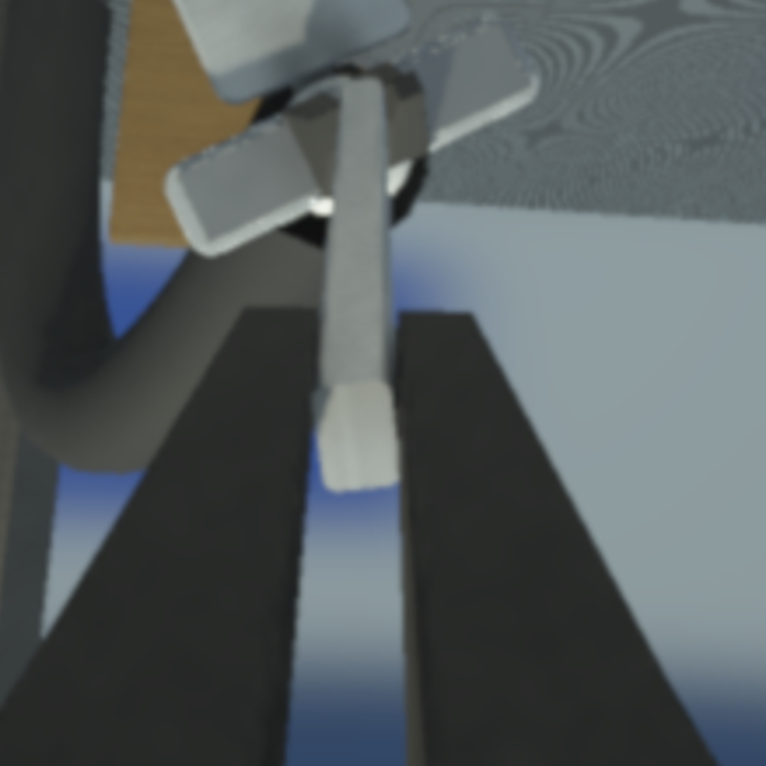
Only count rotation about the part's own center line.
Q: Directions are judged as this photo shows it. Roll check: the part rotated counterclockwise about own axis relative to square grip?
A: Yes
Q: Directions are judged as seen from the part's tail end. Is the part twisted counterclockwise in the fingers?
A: Yes
